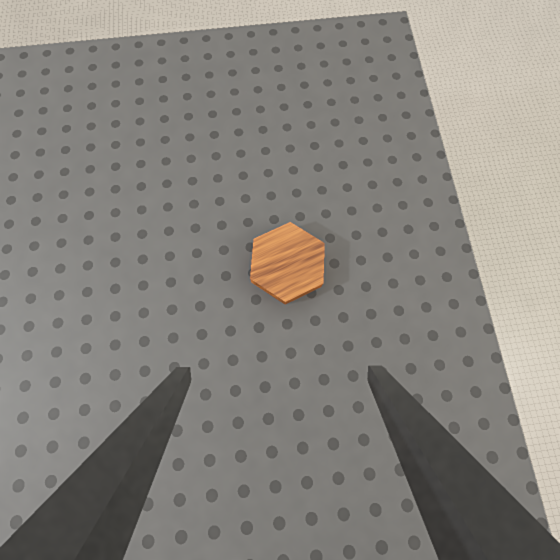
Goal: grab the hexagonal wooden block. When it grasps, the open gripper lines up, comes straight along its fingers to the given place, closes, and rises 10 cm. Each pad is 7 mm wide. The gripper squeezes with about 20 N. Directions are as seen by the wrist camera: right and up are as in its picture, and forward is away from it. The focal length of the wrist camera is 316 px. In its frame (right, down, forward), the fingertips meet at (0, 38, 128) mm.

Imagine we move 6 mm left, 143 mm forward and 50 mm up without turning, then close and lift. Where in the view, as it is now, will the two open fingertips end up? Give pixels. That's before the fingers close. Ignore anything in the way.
(230, 266) and (314, 265)

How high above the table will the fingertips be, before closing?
4 mm

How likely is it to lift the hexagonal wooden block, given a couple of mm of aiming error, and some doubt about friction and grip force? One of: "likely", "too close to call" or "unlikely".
unlikely

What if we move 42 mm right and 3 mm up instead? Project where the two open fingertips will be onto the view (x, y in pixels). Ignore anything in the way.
(294, 365) and (470, 364)

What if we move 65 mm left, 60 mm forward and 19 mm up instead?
(110, 312) and (231, 311)
